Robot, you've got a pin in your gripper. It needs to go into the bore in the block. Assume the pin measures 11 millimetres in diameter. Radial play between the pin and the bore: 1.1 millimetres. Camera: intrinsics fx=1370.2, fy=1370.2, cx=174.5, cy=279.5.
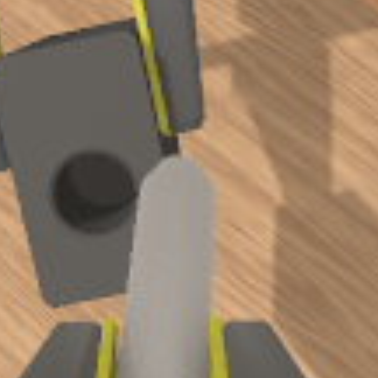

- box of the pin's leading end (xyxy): [156, 155, 201, 195]
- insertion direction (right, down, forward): [0.02, -0.22, 0.98]
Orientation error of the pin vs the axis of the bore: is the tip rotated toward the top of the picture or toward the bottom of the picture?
up
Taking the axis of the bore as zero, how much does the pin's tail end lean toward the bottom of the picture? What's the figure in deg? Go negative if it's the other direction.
19
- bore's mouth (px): [94, 195]
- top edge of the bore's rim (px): [93, 153]
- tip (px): [178, 175]
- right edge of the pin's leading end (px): [201, 175]
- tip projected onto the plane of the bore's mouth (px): [179, 166]
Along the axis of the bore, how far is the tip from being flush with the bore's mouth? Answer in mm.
Hard to tell when looking along the axis: about 2 to 25 mm. A side view would help.
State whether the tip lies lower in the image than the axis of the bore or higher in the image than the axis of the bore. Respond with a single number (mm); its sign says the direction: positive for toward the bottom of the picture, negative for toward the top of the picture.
-4.5
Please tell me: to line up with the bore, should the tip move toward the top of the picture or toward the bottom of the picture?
down
